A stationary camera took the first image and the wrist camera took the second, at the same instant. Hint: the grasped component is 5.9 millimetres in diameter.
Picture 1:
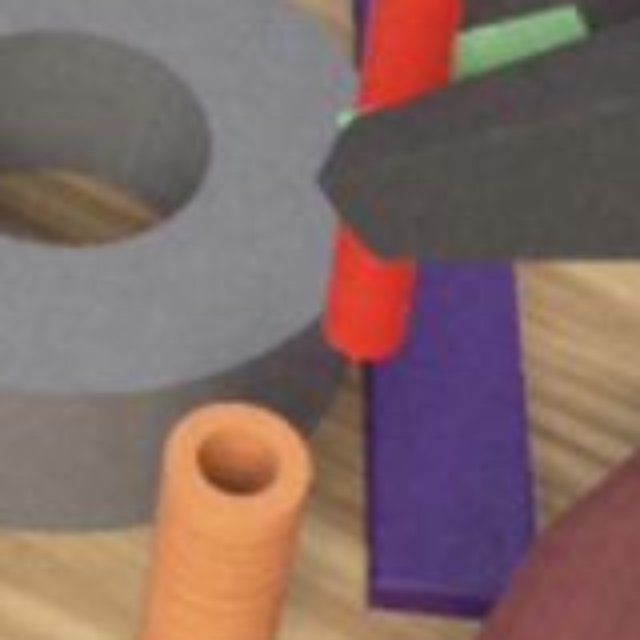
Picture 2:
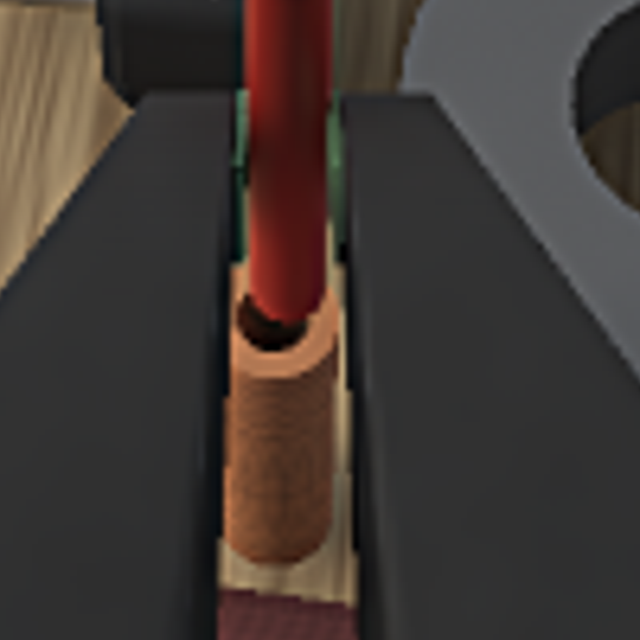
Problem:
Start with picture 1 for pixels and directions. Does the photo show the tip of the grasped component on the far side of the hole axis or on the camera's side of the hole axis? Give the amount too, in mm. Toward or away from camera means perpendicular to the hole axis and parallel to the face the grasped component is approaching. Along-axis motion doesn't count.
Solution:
camera's side, 0.1 mm
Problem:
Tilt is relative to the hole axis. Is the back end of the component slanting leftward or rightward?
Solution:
It slants leftward.
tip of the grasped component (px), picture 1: [362, 327]
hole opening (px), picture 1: [237, 461]
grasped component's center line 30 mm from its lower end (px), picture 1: [412, 28]
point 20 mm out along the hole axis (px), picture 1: [268, 294]
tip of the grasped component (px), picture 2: [288, 288]
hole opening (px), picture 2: [273, 317]
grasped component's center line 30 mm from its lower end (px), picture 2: [289, 72]
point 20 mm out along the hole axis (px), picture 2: [272, 201]
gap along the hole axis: 18.9 mm
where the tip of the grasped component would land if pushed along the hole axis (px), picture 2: [288, 394]
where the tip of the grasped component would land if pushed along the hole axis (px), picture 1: [328, 484]
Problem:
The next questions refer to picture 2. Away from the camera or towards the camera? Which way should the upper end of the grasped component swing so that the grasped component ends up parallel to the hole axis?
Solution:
towards
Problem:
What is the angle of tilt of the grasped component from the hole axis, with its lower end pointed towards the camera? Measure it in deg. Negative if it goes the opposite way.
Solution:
2
